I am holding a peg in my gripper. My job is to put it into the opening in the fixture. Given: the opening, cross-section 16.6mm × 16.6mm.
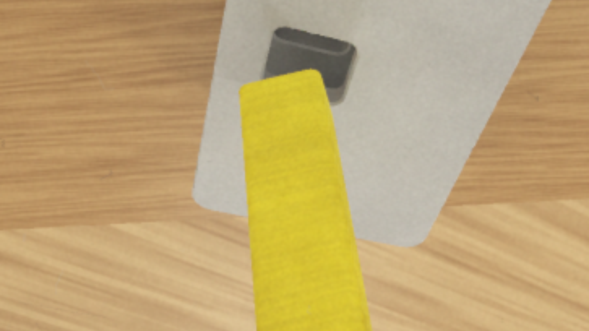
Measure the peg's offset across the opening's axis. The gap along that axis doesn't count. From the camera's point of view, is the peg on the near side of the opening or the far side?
The far side.
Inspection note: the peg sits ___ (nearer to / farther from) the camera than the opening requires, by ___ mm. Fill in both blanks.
Farther from, 3 mm
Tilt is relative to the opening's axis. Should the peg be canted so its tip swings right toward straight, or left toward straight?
Right
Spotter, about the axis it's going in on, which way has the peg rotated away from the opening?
Counterclockwise
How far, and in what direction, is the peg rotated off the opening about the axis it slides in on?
25 degrees counterclockwise
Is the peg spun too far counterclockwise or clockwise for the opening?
Counterclockwise
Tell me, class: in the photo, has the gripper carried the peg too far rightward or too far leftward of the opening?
It has carried it too far leftward.
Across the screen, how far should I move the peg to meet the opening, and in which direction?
3 mm to the right
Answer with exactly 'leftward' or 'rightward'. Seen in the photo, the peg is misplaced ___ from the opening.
leftward
